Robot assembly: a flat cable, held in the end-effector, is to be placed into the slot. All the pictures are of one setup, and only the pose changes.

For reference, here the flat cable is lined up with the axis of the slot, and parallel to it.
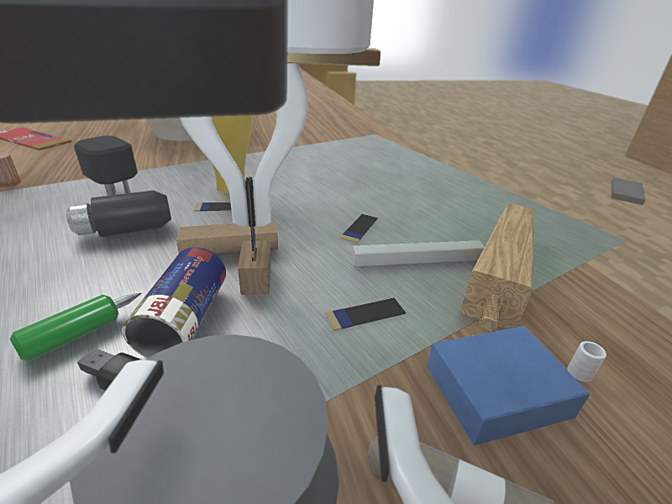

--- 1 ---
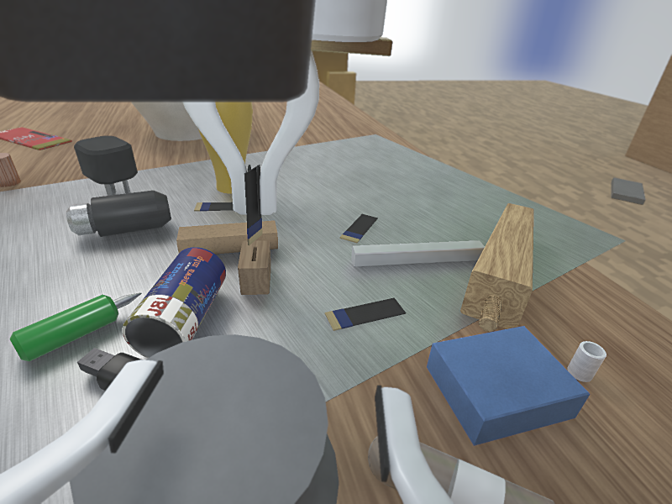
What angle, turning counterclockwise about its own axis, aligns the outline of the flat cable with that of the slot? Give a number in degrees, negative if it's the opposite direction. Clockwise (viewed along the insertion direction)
29
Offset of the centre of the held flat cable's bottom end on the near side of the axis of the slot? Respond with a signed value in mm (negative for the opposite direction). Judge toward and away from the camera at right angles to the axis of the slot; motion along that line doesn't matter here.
-1.8
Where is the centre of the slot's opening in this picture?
(254, 253)
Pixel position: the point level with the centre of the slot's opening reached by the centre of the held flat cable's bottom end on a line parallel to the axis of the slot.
(256, 251)

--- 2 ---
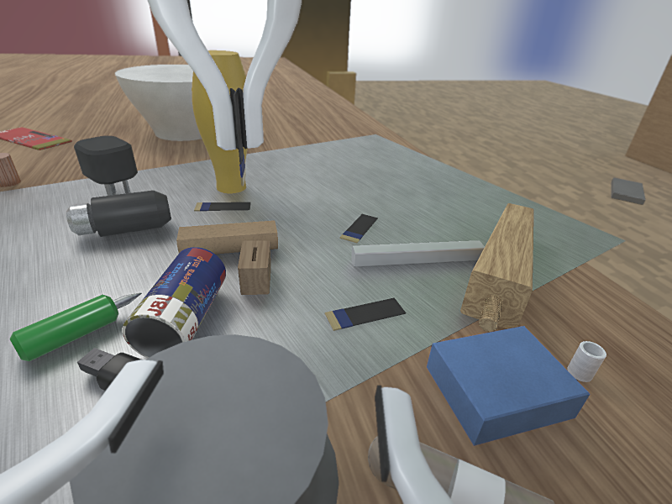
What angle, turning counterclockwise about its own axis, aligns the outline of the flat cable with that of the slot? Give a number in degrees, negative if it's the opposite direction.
0
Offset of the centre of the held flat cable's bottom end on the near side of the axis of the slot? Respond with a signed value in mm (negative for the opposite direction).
1.3
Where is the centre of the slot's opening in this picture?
(254, 253)
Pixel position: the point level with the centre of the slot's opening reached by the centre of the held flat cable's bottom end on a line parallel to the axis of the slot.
(250, 255)

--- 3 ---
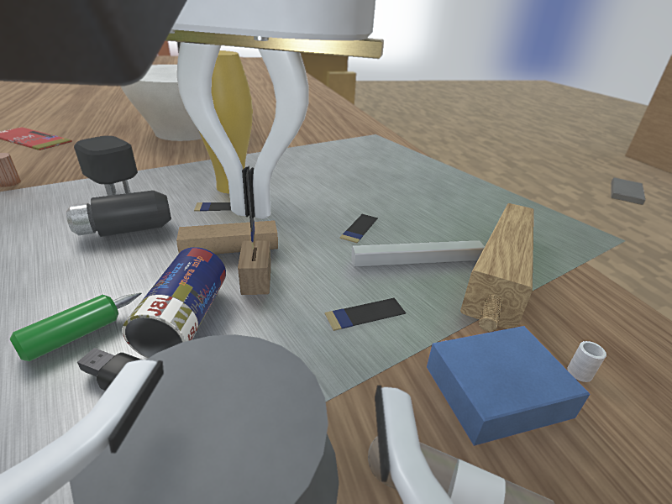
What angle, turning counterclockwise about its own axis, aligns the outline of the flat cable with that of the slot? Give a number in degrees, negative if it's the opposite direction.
0
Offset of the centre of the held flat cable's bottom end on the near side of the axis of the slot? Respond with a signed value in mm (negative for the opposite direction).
-0.4
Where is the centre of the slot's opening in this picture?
(254, 253)
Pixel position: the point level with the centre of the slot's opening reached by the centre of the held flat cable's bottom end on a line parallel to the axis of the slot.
(254, 253)

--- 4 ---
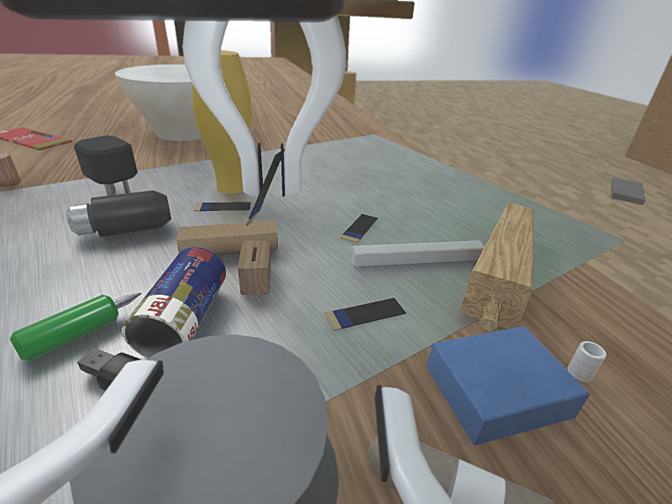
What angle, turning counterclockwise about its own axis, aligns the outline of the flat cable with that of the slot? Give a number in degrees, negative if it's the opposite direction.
19
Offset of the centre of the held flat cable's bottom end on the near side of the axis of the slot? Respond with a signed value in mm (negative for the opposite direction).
0.5
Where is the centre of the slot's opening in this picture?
(254, 253)
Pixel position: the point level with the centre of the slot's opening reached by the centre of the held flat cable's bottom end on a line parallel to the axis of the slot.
(254, 254)

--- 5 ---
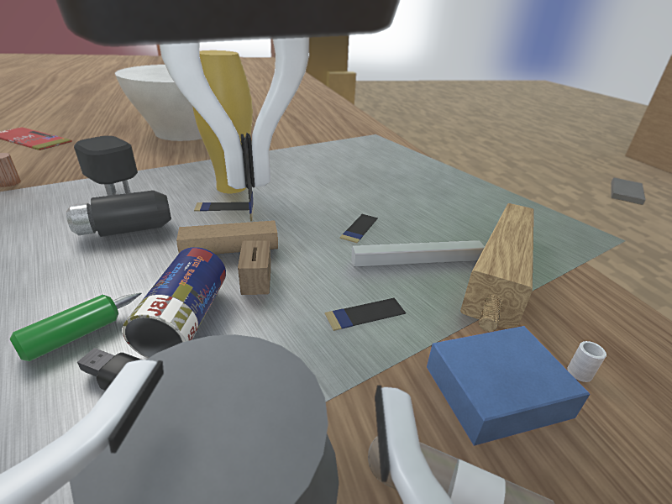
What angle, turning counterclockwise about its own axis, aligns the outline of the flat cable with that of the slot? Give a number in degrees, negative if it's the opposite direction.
0
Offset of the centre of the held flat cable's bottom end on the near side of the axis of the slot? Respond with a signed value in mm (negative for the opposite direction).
0.0
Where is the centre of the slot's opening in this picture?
(254, 253)
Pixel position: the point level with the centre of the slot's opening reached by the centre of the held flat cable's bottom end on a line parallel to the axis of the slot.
(255, 253)

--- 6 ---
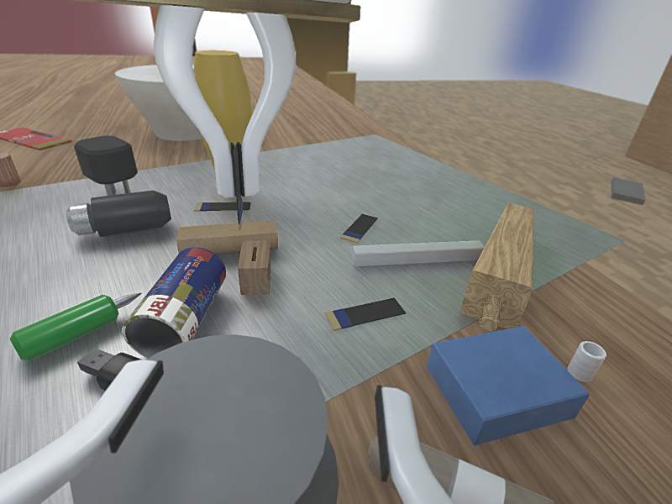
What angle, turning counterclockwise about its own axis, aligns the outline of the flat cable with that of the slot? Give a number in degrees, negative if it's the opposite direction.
1
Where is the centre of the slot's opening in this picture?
(254, 253)
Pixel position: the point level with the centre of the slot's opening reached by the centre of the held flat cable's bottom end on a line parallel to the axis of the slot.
(244, 254)

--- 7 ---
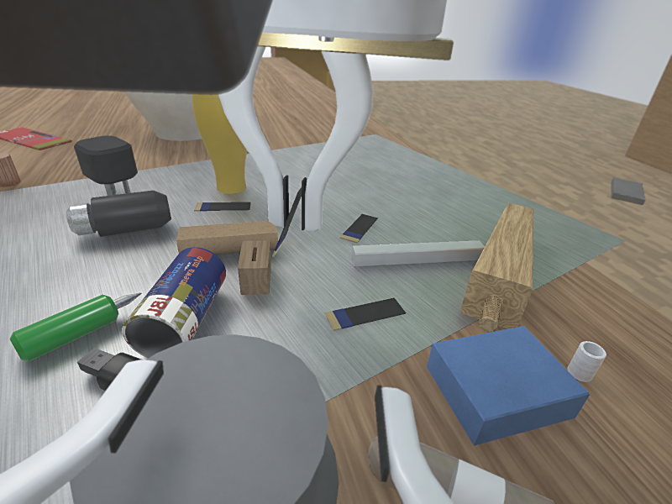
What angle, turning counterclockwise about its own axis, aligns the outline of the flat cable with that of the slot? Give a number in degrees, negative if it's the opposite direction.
20
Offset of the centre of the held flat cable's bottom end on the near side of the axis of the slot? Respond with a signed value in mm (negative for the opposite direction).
11.7
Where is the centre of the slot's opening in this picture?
(254, 253)
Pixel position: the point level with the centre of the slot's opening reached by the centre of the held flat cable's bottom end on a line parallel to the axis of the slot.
(278, 264)
